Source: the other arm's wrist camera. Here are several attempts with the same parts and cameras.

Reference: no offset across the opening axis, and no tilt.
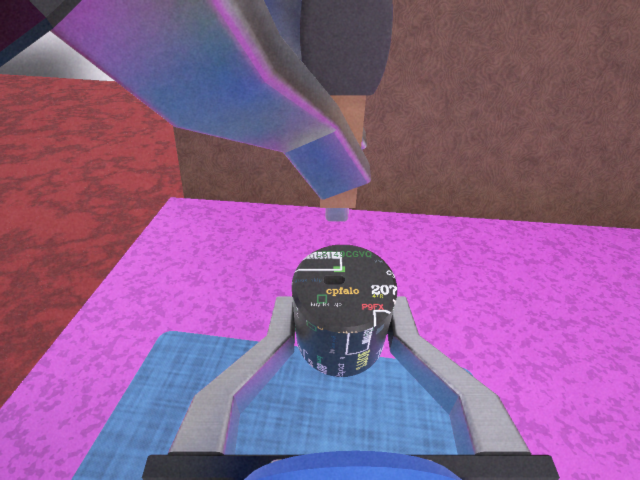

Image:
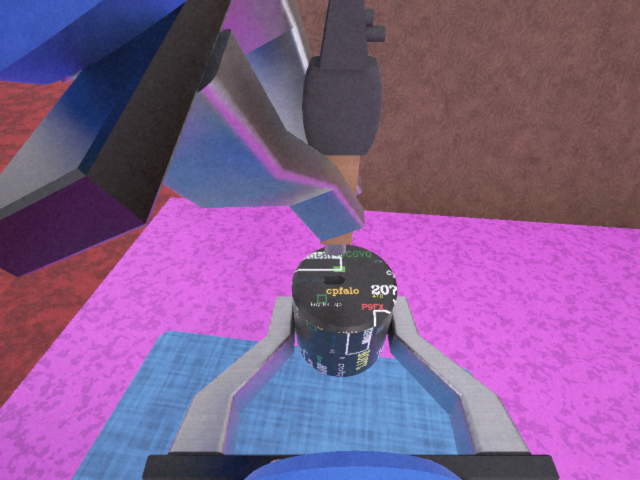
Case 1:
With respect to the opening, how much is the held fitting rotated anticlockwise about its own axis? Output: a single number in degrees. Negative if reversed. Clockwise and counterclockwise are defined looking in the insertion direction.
0

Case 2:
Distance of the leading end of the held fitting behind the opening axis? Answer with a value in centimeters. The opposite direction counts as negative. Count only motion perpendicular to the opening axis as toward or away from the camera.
-0.01

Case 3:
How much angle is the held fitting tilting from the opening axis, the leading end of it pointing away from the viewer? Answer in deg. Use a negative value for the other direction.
0

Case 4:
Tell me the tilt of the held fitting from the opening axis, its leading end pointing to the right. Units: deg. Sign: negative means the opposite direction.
0

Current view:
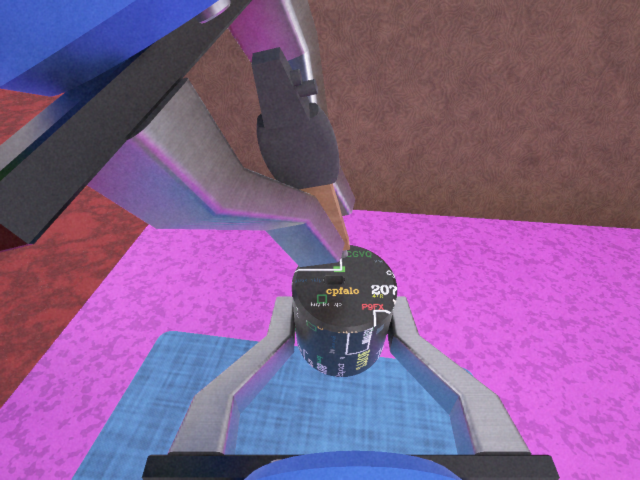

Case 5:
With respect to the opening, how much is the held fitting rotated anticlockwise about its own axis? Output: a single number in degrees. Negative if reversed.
1

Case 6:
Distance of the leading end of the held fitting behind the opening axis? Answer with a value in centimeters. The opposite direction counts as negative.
0.36

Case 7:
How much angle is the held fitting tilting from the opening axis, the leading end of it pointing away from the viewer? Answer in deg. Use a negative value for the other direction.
9

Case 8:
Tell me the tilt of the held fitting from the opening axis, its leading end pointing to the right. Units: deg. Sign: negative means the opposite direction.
12

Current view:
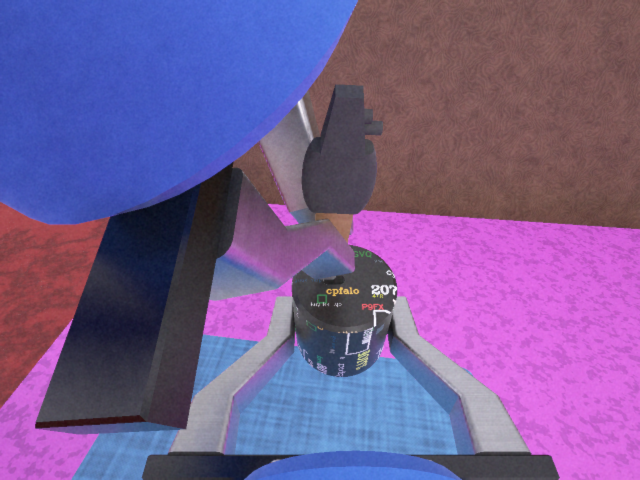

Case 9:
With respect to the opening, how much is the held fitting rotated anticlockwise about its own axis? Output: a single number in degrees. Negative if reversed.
-1

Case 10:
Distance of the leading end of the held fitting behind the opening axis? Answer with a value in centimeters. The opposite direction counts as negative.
0.00

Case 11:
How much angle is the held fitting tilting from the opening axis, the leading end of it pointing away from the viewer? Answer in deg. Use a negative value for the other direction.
8

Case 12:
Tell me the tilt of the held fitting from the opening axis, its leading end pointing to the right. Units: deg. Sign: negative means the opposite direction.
-3

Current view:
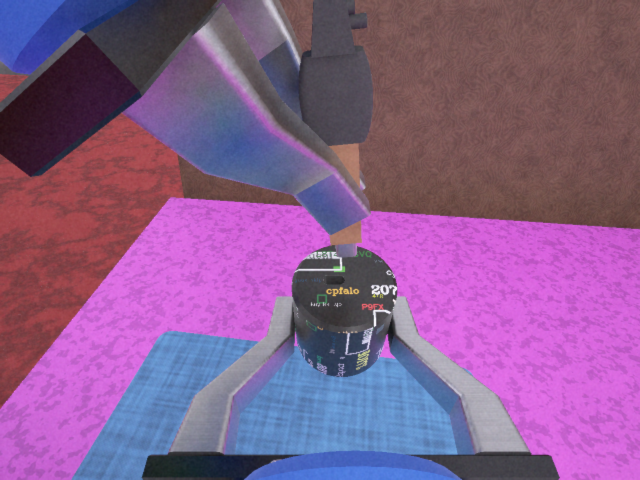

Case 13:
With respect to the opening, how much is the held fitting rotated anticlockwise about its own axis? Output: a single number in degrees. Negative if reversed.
1

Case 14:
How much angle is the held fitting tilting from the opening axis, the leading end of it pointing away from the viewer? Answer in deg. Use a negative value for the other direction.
-8

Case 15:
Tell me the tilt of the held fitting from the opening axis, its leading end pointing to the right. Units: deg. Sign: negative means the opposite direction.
6
